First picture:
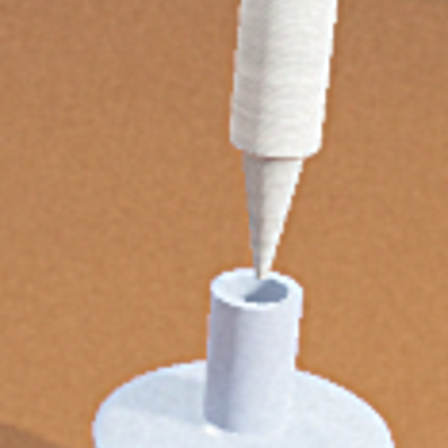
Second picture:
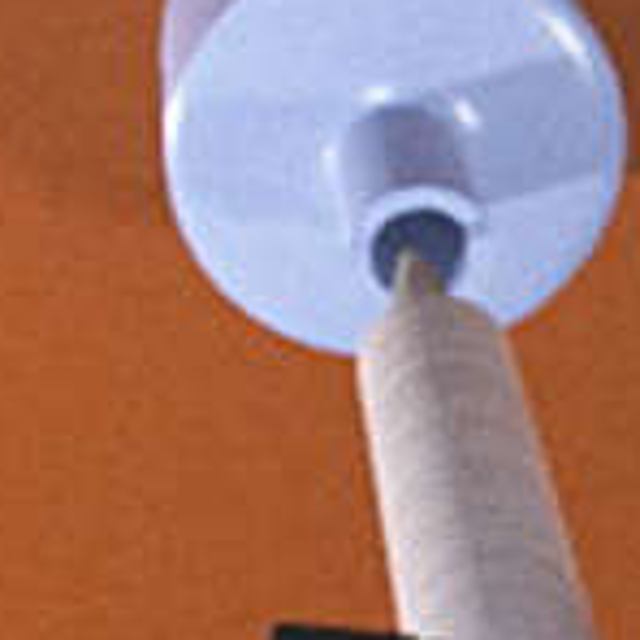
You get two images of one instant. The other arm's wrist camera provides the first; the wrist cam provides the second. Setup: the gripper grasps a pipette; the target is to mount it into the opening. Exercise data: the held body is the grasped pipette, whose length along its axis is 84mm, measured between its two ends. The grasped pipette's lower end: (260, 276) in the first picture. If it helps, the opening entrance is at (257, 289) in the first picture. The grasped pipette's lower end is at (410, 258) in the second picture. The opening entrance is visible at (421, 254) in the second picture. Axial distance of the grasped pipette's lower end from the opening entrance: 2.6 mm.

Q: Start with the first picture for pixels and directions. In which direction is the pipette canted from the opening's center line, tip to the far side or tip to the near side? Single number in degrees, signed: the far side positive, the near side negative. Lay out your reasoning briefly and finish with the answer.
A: If it were straight, the pipette would be seen about 65° from end-on
It's seen about 65° from end-on
Its tail end leans 65 - 65 = 0°
=> 0
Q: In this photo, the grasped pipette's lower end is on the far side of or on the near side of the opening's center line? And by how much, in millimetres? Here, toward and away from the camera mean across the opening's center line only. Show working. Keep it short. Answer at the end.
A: The first picture: tip at (260, 276), opening at (257, 289)
The second picture: tip at (410, 258), opening at (421, 254)
Let g be the gap along the axis, d the offset away from the first picture's camera, and s the offset to the right in the first picture
s ≈ 0.3 mm
In the first picture it looks 1.7 mm out along the axis: 0.9 g + 0.43 d = 1.7
In the second picture it looks 0.1 mm out along the axis: 0.43 g + 0.82 d + 0.39 s = 0.1
Solving: g = 2.5 mm, d = -1.3 mm
=> 1.3 mm to the near side
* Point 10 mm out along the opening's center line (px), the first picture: (263, 222)
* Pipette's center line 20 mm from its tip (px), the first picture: (274, 137)
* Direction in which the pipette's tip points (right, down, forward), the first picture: [-0.08, 0.89, 0.44]
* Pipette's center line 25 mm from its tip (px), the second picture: (442, 396)
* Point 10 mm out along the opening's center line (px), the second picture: (434, 305)
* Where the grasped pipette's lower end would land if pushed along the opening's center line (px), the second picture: (407, 245)
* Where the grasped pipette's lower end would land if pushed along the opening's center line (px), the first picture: (258, 293)
